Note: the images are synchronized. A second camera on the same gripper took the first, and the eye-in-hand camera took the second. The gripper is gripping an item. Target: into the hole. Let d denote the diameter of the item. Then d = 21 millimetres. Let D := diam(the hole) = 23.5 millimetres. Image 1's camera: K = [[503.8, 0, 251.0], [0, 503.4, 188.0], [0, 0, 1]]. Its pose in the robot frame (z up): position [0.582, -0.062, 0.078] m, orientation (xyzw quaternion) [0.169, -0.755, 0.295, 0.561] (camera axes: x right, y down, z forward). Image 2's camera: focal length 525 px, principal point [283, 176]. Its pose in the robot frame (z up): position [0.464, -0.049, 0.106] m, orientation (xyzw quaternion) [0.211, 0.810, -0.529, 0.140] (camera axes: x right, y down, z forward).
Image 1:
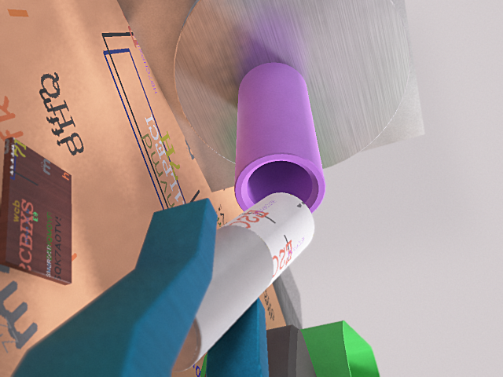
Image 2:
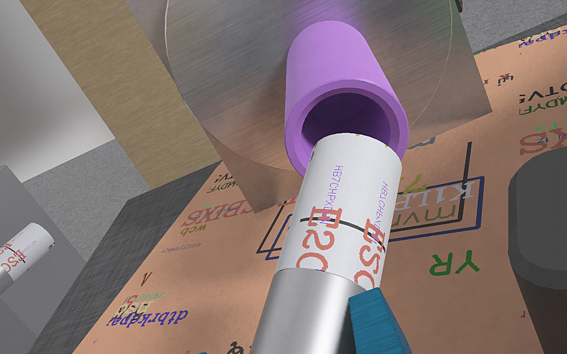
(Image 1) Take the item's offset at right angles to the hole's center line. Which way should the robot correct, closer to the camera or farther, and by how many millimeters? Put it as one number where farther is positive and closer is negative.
-1.0 mm
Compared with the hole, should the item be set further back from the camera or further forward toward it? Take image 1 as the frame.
Further forward
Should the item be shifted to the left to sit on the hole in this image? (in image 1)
Yes
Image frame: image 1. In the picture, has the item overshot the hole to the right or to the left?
It has overshot to the right.
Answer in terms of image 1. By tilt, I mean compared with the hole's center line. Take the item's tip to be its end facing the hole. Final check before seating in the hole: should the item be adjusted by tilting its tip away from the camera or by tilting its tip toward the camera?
It should be adjusted by tilting its tip 23° toward the camera.
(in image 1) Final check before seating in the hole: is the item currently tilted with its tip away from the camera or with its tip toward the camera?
It is tilted with its tip 23° away from the camera.
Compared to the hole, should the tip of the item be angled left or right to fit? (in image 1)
Left.
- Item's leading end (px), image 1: [284, 222]
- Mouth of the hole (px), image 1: [279, 191]
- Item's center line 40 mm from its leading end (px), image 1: [226, 271]
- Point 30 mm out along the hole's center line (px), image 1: [284, 251]
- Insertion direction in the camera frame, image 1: [0.00, -0.61, 0.79]
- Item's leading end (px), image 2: [356, 161]
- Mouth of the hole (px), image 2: [346, 138]
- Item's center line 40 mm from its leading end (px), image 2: [315, 325]
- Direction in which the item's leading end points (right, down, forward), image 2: [0.27, -0.80, 0.53]
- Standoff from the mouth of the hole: 15.7 mm
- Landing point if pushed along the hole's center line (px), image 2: [349, 135]
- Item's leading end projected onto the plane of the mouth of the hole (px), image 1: [282, 193]
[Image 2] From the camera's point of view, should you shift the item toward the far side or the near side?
The far side
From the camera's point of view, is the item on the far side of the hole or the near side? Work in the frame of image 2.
The near side
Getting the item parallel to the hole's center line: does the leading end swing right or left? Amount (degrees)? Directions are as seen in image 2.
Left, 22°
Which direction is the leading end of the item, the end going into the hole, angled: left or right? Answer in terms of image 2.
right
